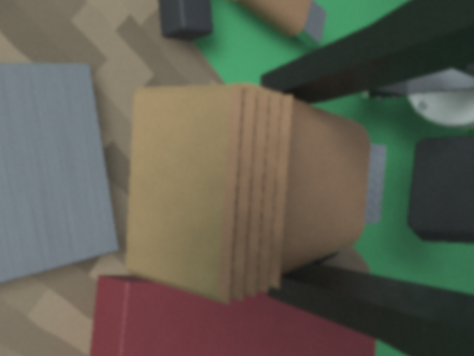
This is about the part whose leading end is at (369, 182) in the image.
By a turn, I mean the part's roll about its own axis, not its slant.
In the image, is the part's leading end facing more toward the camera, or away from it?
Away

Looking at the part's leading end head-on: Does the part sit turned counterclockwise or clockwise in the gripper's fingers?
Counterclockwise

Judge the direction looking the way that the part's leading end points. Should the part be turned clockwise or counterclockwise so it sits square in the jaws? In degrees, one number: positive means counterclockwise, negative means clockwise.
+7

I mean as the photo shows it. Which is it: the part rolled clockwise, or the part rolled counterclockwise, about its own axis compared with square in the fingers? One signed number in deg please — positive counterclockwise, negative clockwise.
-7
